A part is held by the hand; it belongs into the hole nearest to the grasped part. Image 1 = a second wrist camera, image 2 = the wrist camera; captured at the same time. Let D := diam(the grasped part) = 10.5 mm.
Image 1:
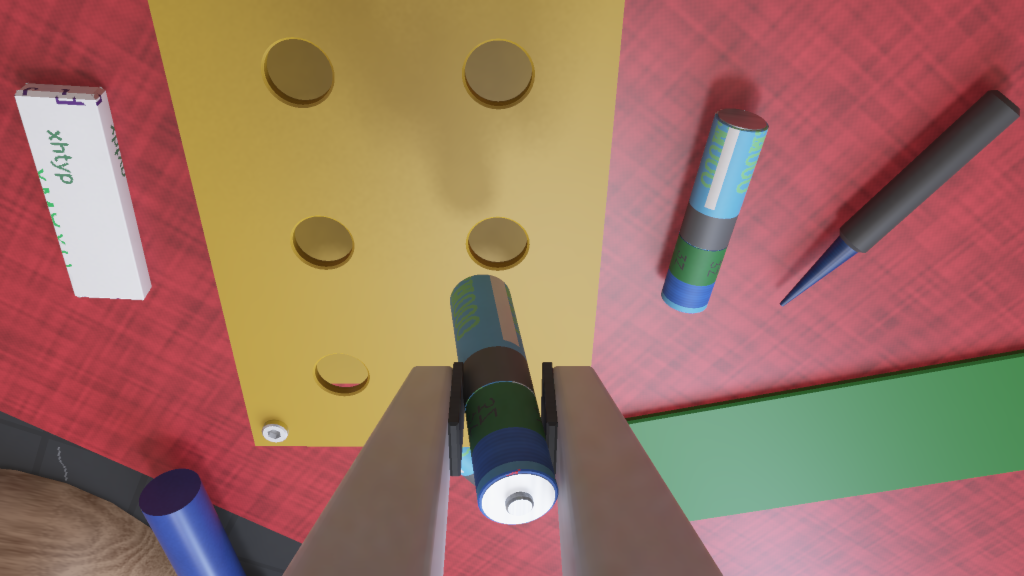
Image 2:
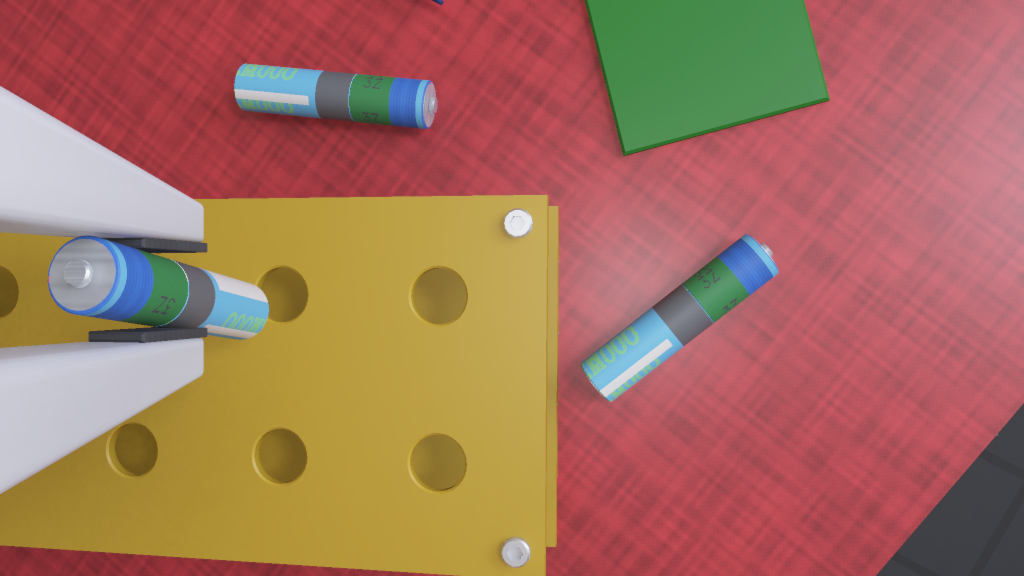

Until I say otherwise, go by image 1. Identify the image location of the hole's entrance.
(497, 244)
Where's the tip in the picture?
(480, 298)
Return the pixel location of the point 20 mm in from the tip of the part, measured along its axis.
(494, 375)
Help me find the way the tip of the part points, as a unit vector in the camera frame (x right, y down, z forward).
[-0.13, -0.58, 0.81]
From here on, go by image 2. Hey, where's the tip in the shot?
(242, 311)
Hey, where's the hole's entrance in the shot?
(280, 294)
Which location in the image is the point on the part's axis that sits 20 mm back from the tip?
(182, 297)
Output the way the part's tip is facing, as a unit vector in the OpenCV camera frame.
[0.16, 0.13, 0.98]
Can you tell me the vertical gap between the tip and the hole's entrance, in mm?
17
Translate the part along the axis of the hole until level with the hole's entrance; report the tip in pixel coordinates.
(282, 309)
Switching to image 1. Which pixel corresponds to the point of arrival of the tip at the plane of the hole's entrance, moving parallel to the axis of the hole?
(482, 246)
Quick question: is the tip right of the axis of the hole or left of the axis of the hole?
left
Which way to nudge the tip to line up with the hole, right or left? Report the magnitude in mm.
3 mm right
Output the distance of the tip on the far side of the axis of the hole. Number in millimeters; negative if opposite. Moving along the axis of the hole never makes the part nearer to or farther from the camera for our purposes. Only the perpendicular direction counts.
0
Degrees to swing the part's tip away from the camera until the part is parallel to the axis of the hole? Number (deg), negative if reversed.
0
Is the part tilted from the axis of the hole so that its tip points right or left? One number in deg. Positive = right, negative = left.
-8
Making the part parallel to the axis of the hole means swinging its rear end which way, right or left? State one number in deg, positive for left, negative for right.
8
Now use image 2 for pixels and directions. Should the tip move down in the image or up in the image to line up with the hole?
up
